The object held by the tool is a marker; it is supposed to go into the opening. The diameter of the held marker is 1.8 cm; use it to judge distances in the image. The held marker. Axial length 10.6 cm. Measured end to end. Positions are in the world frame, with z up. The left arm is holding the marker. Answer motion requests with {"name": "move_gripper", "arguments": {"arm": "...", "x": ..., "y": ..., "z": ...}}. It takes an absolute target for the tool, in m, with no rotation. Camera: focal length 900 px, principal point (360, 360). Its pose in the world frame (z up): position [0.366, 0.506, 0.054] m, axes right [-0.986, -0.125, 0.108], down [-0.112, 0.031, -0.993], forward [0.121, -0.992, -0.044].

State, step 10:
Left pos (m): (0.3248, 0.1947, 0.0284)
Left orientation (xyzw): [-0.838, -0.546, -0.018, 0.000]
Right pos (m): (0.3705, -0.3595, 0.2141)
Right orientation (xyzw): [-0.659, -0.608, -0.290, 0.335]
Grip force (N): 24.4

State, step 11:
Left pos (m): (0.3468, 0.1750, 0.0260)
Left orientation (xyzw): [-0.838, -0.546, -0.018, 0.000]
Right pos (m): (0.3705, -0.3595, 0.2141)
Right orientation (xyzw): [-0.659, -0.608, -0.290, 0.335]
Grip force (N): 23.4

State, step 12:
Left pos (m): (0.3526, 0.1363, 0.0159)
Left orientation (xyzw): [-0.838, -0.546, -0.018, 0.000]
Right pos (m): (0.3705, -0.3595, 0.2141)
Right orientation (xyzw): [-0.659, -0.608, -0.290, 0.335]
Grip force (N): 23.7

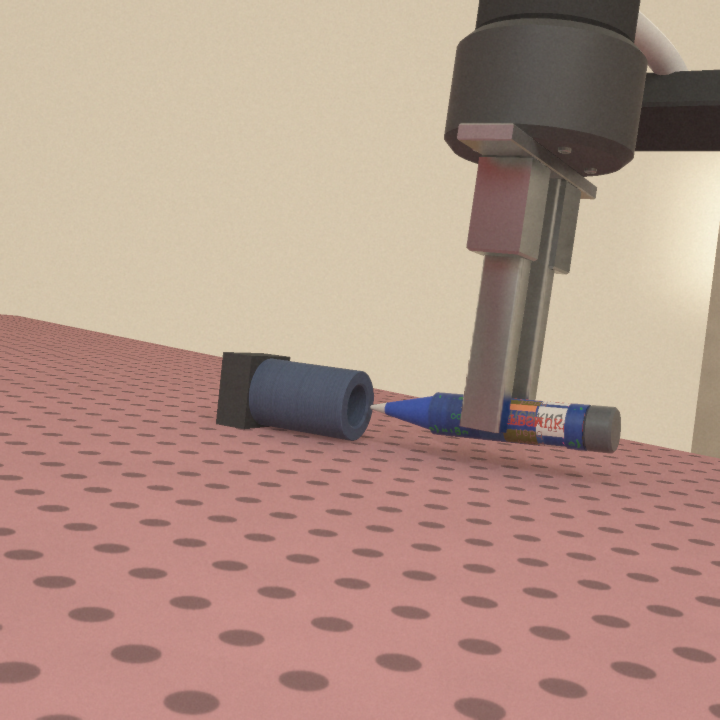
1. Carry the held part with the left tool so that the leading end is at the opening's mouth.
{"name": "move_gripper", "arguments": {"arm": "left", "x": 0.3582, "y": 0.1389, "z": 0.0159}}

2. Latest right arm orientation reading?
[-0.659, -0.608, -0.290, 0.335]
